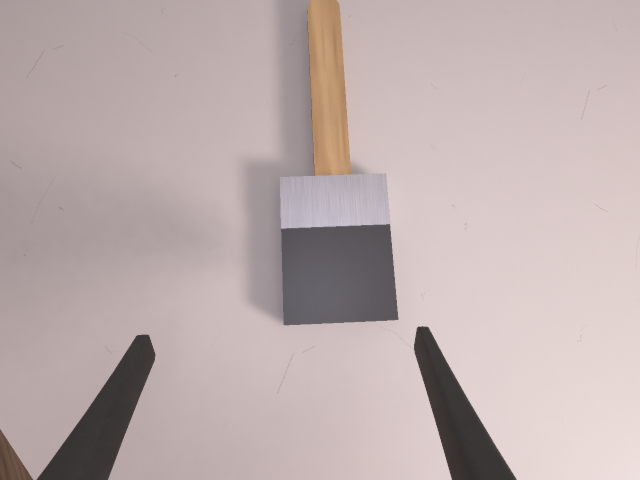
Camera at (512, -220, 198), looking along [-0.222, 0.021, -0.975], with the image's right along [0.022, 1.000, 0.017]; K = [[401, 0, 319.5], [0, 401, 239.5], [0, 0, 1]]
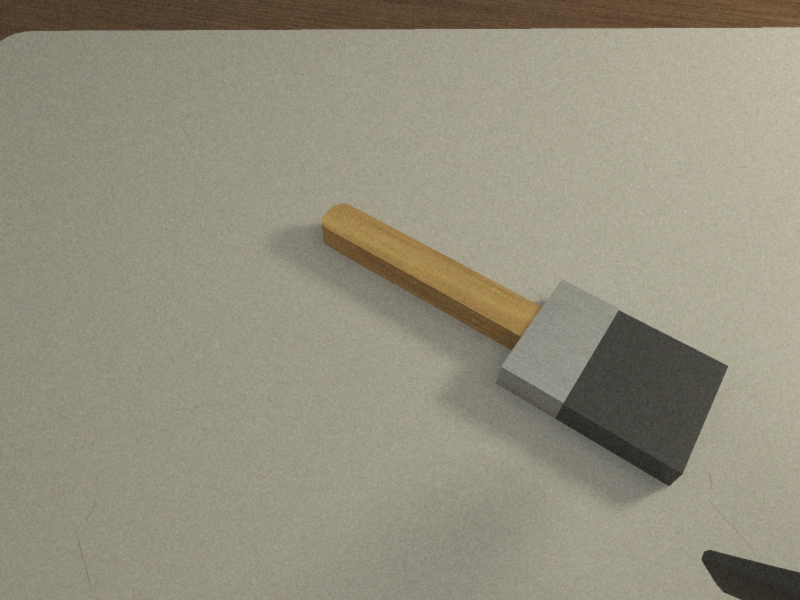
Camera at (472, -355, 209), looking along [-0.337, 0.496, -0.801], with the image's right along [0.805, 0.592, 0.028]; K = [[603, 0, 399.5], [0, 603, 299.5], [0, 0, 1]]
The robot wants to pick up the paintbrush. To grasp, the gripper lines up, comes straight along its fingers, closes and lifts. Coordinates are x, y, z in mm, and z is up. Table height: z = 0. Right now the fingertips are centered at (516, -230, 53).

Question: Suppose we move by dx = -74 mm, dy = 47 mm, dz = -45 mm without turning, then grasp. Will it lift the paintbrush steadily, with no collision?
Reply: No
